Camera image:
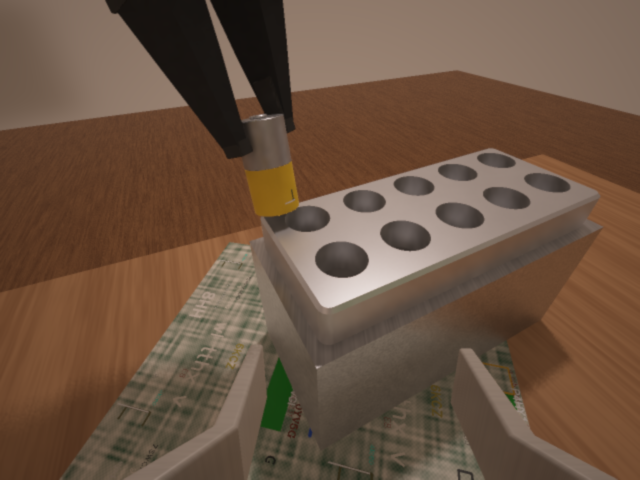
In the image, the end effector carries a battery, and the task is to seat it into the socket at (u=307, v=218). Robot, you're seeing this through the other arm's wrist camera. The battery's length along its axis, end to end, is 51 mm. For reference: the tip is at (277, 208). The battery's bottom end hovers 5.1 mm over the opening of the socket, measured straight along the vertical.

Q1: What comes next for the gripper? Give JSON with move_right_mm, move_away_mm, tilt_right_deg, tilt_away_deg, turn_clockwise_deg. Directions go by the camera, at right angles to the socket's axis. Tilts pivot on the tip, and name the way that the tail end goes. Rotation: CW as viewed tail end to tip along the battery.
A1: {"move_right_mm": 17.0, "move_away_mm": -5.2, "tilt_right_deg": 5, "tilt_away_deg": -13, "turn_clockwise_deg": 0}
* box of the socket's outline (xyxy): [284, 205, 330, 231]
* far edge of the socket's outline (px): (305, 205)
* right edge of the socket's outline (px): (330, 216)
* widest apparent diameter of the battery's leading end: 45 px
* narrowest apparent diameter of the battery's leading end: 15 px
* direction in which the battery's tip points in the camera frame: [0.14, 0.90, 0.42]
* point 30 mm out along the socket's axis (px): (305, 171)
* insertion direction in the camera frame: [0.03, 0.79, 0.62]
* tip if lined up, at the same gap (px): (307, 210)
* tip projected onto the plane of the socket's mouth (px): (278, 215)
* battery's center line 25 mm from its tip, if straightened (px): (272, 169)
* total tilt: 14°
